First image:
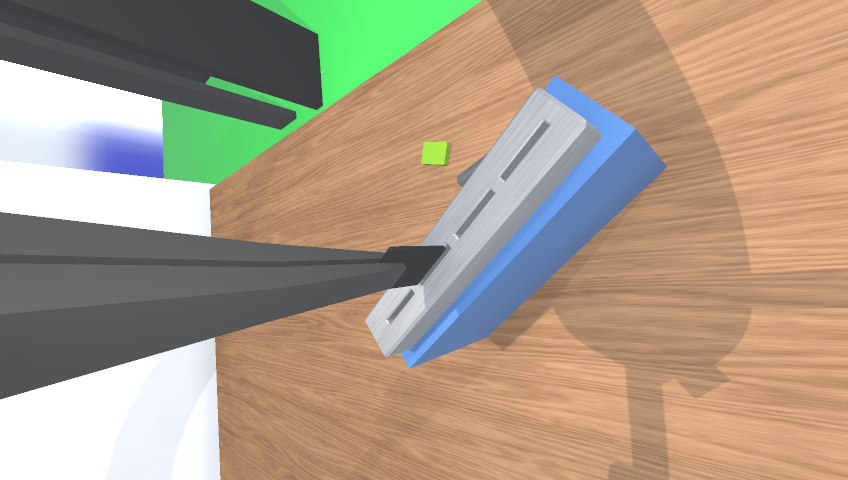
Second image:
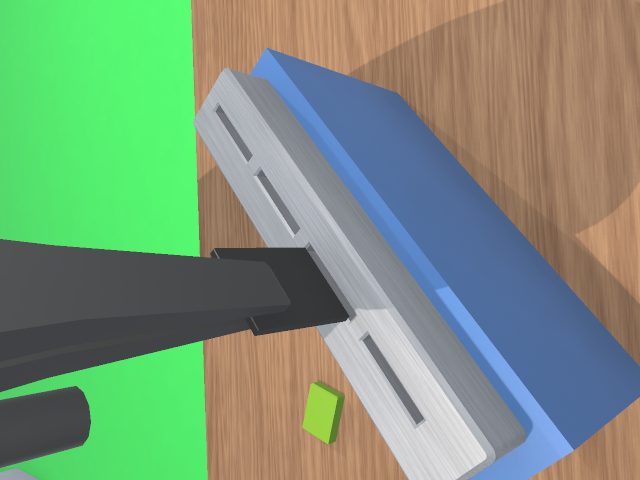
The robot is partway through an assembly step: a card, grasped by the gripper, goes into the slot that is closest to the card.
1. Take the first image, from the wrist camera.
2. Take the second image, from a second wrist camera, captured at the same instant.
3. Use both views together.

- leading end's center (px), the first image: (430, 265)
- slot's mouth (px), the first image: (432, 265)
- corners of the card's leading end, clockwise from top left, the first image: (443, 245), (446, 248), (417, 284), (415, 281)
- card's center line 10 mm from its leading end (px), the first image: (415, 267)
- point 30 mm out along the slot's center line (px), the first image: (382, 269)
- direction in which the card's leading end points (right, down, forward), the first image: [0.67, 0.00, 0.75]
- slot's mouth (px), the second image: (328, 281)
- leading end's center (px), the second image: (325, 283)
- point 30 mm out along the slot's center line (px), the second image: (243, 288)
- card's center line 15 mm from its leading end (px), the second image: (285, 286)
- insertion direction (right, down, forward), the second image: [0.67, 0.00, 0.75]
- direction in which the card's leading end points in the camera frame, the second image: [0.67, 0.00, 0.75]
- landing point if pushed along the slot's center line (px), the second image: (328, 282)
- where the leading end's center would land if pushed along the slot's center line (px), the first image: (432, 265)
